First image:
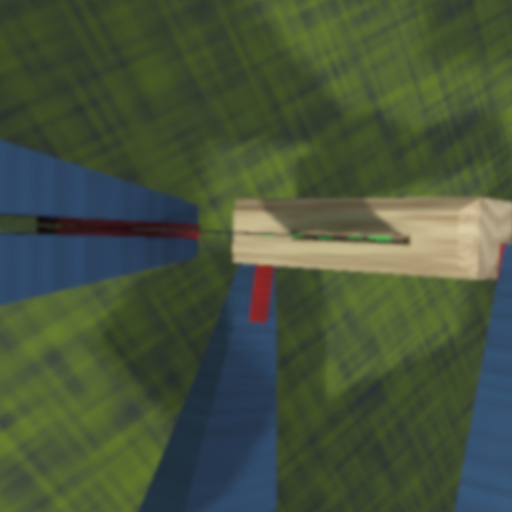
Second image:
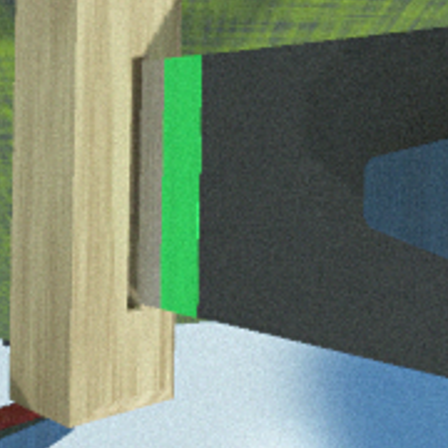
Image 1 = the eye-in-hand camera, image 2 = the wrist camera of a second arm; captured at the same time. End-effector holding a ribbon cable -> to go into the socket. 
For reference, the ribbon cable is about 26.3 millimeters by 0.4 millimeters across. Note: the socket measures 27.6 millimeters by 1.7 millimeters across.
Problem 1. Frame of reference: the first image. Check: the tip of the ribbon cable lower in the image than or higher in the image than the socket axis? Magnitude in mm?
0 mm
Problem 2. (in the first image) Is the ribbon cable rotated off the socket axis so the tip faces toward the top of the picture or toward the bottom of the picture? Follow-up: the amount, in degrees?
0°
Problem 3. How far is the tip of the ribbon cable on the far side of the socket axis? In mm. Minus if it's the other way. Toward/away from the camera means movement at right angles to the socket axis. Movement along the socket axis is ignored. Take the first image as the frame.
0
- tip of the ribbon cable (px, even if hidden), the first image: (344, 237)
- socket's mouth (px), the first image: (346, 237)
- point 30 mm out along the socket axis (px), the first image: (215, 232)
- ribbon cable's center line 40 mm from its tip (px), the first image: (149, 229)
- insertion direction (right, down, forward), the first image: [0.55, -0.01, 0.84]
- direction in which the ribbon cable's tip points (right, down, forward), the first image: [0.55, -0.01, 0.84]
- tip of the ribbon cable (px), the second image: (141, 182)
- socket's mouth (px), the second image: (138, 182)
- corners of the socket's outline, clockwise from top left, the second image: (133, 55), (147, 56), (142, 307), (128, 309)
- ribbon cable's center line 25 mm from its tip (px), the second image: (310, 193)
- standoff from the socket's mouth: 1 mm
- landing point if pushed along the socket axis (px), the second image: (138, 182)
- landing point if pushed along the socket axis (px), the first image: (346, 237)
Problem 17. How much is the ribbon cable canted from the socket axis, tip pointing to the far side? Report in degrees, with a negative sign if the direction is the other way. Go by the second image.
0
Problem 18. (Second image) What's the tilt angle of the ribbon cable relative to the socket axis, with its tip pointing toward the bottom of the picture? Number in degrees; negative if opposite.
0
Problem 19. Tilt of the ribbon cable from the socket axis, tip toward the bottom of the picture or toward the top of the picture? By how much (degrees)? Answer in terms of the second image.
0°
